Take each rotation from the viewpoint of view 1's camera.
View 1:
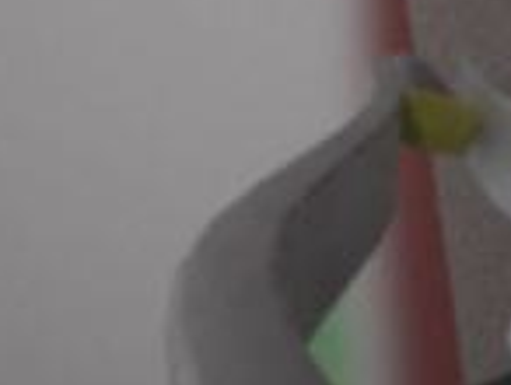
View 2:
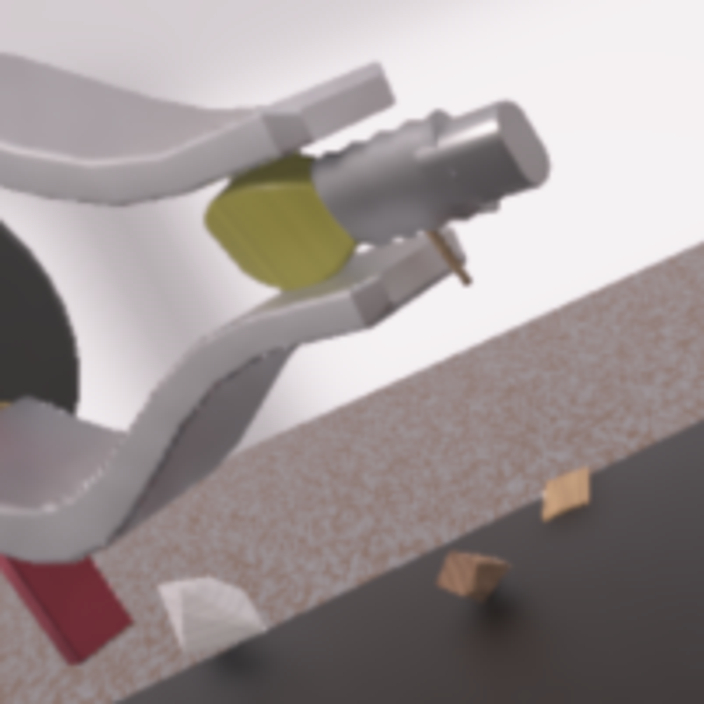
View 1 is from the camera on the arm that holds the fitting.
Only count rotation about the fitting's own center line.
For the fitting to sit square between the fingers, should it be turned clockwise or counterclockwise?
counterclockwise
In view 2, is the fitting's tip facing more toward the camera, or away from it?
toward
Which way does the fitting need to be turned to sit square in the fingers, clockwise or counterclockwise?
counterclockwise
